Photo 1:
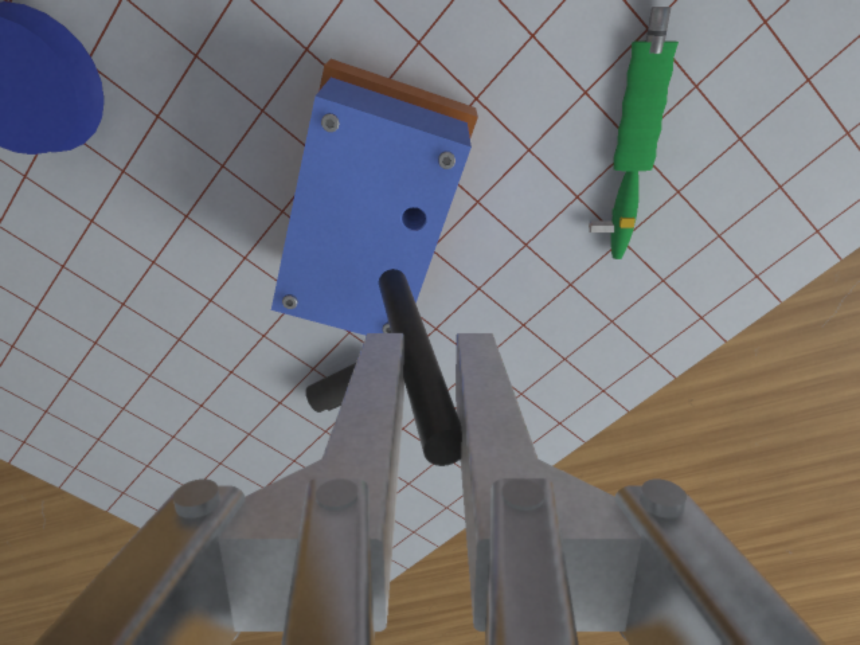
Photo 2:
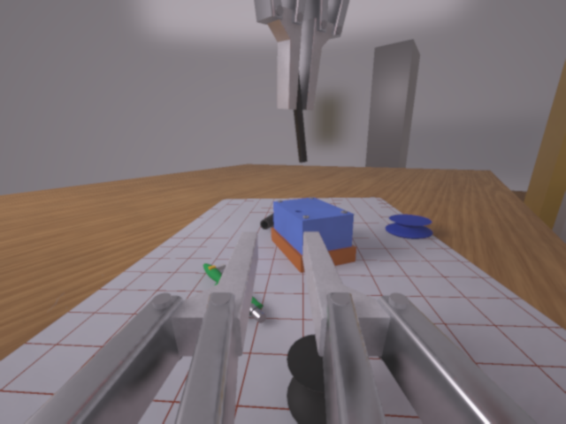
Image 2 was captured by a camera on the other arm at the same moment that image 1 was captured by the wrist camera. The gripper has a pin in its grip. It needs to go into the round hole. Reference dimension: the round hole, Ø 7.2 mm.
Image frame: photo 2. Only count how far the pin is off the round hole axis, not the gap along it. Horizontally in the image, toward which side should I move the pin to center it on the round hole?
The left.

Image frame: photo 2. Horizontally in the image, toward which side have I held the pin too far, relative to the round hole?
The right.

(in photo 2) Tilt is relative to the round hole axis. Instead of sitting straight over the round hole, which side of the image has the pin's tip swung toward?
Right

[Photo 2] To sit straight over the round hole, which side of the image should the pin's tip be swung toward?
Left

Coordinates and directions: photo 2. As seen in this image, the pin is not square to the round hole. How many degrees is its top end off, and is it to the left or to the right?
6 degrees, to the left

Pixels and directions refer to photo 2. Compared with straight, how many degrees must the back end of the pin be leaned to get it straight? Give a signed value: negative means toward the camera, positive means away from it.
+10°

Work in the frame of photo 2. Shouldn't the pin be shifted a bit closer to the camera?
Yes

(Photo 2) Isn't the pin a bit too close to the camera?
No
